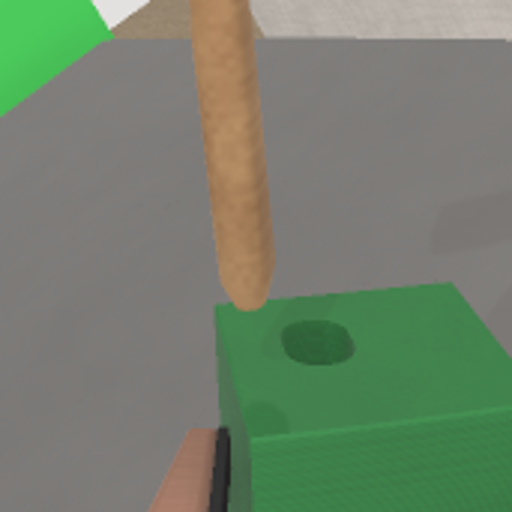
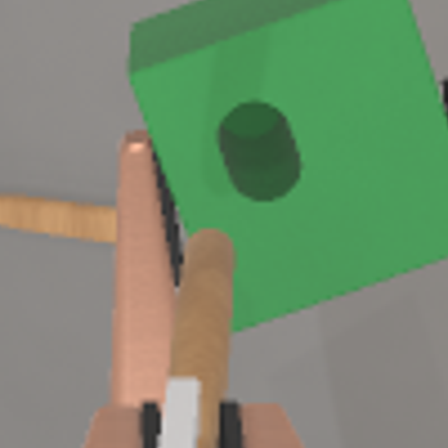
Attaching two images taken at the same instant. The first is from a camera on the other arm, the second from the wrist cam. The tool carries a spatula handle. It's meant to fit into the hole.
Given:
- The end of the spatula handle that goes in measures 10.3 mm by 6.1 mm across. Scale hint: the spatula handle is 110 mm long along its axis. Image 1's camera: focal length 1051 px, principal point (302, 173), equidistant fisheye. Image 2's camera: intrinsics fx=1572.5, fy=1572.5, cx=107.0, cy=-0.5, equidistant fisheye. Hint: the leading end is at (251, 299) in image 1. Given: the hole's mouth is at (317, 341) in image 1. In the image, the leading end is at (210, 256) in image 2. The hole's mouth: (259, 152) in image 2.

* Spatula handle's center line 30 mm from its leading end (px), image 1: (226, 67)
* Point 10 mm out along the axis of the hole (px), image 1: (316, 276)
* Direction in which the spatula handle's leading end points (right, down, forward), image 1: [0.08, 0.94, 0.33]
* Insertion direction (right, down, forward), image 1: [0.01, 0.95, 0.32]
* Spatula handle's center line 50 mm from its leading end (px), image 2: (192, 433)
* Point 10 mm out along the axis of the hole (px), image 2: (264, 172)
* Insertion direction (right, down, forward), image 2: [0.03, -0.16, 0.99]
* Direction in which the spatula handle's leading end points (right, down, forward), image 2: [0.10, -0.18, 0.98]
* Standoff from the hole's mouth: 0.0111 m
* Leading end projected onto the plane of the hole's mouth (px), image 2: (207, 230)
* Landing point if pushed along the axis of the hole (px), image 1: (254, 376)
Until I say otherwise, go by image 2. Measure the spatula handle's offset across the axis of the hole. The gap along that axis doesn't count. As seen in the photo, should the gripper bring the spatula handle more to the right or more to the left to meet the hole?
It should bring it more to the right.
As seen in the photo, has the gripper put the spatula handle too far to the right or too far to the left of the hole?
It has put it too far to the left.
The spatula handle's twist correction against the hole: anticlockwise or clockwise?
The twist correction is anticlockwise.
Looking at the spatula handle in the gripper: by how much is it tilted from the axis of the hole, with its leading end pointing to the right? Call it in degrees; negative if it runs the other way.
4
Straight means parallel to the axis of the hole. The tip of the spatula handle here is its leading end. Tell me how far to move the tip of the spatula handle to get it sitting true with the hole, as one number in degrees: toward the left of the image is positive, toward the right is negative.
4°
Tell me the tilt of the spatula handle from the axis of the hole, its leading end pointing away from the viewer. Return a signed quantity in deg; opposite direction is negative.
-1
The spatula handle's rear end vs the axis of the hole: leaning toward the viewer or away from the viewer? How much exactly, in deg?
Away, 1 degree
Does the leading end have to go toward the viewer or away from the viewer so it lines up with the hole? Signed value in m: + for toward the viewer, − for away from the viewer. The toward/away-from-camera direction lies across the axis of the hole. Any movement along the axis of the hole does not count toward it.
0.0094
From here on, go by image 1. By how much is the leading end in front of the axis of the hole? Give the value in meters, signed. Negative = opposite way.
0.0093
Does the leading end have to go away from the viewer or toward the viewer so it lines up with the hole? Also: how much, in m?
Away, 0.0093 m
